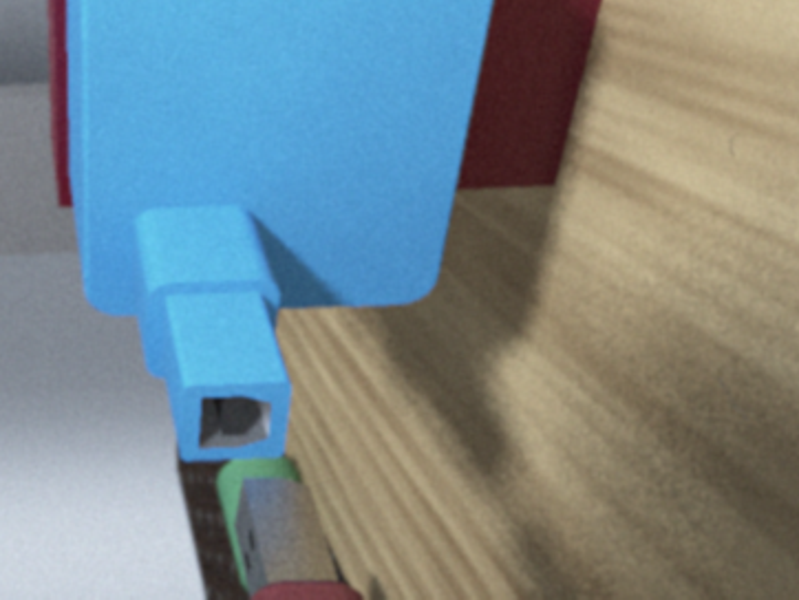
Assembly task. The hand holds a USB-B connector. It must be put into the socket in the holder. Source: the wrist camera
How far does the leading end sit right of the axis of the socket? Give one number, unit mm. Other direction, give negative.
1.7
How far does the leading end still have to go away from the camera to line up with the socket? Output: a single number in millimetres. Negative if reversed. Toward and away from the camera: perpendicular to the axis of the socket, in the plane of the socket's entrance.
-5.0
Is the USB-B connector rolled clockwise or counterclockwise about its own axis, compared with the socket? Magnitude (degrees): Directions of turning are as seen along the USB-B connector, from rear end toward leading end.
3° clockwise
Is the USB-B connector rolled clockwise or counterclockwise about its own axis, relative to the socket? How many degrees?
3° clockwise
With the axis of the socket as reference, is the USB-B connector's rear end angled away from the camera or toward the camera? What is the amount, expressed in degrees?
0°
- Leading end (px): (271, 500)
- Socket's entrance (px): (234, 422)
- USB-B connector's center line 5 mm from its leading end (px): (283, 544)
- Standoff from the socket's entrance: 6.4 mm
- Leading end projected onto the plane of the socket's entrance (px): (257, 447)
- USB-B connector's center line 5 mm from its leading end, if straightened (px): (283, 544)
